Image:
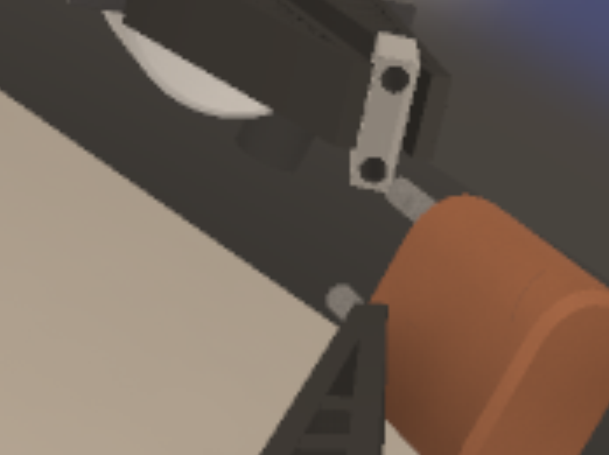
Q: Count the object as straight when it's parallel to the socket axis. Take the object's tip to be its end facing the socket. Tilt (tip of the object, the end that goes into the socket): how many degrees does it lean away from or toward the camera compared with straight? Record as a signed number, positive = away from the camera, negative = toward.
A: -7°
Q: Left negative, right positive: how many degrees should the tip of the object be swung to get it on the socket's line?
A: 28°
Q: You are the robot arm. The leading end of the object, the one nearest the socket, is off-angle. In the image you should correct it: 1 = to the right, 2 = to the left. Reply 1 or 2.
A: 1
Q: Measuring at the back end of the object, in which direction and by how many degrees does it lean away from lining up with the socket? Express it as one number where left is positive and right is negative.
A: -28°
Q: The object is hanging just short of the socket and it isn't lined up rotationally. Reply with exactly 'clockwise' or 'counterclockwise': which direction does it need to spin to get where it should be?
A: counterclockwise
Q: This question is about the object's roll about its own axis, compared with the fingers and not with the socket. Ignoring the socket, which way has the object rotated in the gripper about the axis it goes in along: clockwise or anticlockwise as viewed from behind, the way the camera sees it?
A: clockwise
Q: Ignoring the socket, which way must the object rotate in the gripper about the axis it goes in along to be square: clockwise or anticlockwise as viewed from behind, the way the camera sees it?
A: anticlockwise
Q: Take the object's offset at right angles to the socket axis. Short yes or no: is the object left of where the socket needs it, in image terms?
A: Yes
